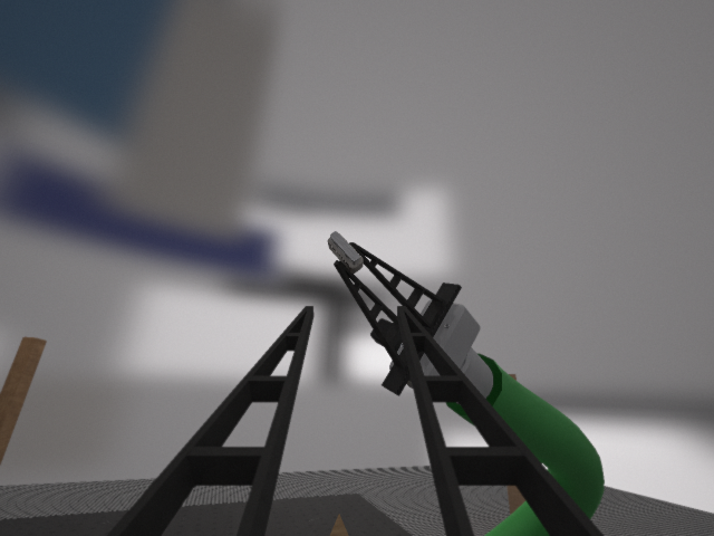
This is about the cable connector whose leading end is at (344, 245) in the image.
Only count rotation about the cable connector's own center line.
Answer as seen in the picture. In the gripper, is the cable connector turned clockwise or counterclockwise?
clockwise
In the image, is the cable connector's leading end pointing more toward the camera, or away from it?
toward
